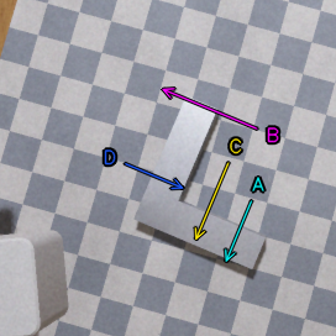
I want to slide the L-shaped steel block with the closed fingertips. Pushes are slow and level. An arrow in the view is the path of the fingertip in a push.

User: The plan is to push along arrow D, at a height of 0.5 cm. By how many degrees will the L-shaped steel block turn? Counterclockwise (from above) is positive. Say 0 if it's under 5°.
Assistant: 0

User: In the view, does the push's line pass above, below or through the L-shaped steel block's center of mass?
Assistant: Through it

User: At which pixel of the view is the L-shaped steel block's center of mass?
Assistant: [193, 193]

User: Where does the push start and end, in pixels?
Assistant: From [125, 163] to [182, 187]
